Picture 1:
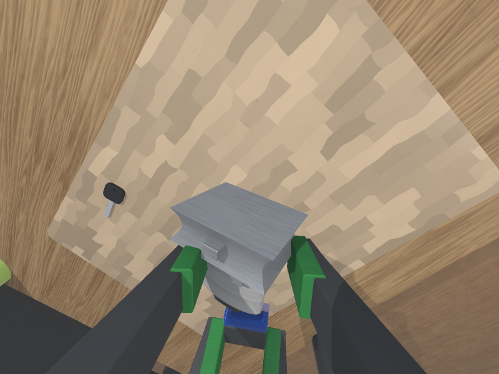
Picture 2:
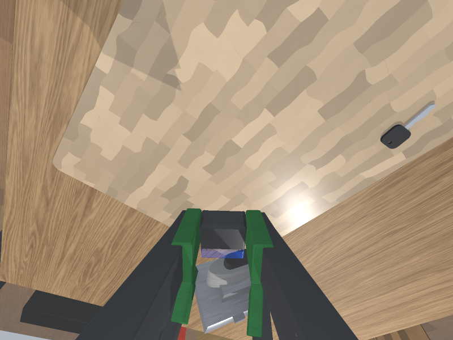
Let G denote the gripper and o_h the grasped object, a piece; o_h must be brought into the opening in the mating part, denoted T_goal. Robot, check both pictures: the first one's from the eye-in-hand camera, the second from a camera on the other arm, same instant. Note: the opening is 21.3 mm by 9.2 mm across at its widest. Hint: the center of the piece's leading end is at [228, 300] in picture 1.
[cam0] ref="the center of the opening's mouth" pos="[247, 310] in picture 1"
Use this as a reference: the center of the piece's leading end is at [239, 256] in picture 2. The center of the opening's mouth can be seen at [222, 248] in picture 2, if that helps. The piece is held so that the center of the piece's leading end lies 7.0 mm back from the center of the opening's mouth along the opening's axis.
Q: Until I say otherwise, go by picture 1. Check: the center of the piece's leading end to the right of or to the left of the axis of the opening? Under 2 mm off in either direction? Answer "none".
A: left
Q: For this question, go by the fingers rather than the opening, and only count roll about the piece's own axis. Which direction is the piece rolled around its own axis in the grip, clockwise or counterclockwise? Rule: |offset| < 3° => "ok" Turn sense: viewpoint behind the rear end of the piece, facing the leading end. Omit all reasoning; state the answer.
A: clockwise
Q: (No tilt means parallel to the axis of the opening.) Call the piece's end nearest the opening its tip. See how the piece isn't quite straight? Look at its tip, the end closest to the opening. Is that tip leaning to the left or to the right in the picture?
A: Left
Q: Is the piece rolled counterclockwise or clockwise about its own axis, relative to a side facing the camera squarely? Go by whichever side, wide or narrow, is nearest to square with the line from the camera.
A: clockwise
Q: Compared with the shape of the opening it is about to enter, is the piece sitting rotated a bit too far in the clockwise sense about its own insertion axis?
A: Yes
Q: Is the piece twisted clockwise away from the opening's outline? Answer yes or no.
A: Yes
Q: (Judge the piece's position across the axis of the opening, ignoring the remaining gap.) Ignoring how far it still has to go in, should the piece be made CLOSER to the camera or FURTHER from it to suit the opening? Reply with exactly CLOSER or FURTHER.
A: CLOSER
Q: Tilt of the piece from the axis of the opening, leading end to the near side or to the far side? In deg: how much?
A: near side, 6°
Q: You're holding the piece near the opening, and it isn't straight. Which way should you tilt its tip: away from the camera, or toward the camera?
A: away
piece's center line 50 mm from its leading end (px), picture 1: [240, 231]
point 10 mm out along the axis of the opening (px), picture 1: [247, 300]
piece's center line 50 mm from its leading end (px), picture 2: [228, 286]
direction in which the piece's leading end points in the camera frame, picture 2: [0.13, -0.75, -0.65]
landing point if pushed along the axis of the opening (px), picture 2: [240, 249]
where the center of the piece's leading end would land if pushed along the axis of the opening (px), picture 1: [228, 308]
